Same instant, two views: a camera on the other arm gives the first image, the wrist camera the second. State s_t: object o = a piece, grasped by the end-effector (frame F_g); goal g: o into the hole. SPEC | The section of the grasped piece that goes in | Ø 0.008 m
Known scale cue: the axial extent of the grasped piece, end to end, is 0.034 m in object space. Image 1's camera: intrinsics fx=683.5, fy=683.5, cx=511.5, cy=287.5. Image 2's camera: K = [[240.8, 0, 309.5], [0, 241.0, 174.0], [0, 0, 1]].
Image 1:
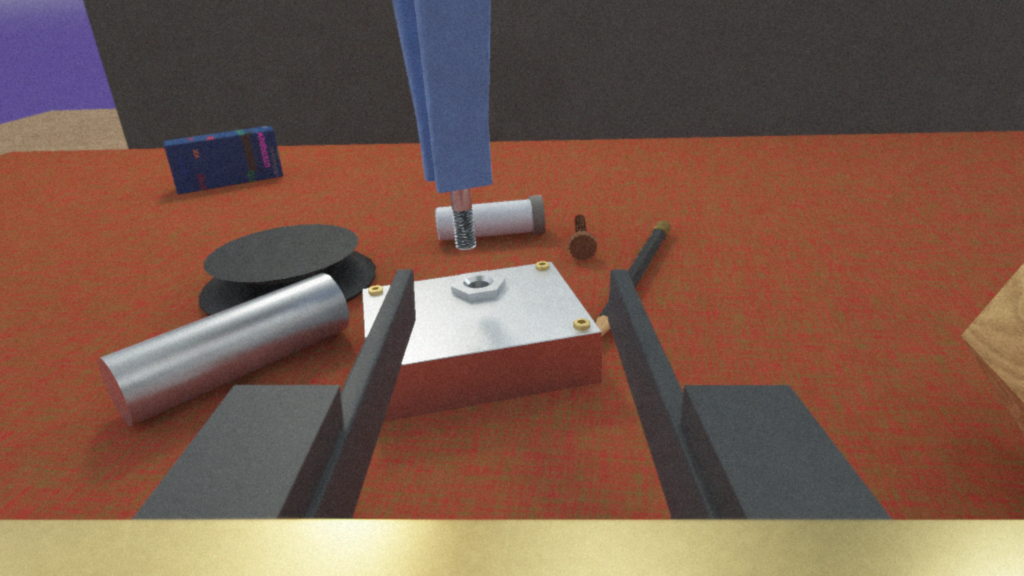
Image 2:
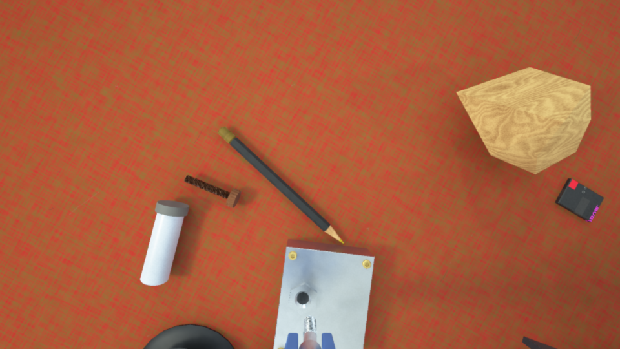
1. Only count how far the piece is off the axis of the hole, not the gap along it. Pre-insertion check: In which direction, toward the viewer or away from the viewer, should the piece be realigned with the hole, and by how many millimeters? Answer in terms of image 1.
Away from the viewer, 5.5 mm

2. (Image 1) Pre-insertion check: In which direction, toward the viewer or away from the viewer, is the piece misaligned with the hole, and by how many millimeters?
Toward the viewer, 5.5 mm
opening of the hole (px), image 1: (478, 281)
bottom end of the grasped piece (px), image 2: (310, 321)
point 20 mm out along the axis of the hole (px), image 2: (303, 316)
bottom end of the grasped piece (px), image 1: (466, 246)
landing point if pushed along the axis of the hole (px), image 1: (470, 288)
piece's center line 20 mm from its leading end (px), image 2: (310, 343)
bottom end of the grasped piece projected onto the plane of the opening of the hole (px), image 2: (309, 306)
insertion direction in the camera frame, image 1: [0.06, 0.90, 0.43]
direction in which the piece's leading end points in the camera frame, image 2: [0.00, 0.00, 1.00]
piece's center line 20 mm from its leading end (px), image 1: (460, 196)
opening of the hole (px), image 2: (302, 299)
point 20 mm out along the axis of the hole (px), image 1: (474, 235)

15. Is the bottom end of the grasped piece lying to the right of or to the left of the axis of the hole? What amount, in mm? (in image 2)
right, 4.3 mm

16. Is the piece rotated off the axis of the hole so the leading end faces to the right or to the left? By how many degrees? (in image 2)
right, 2 deg
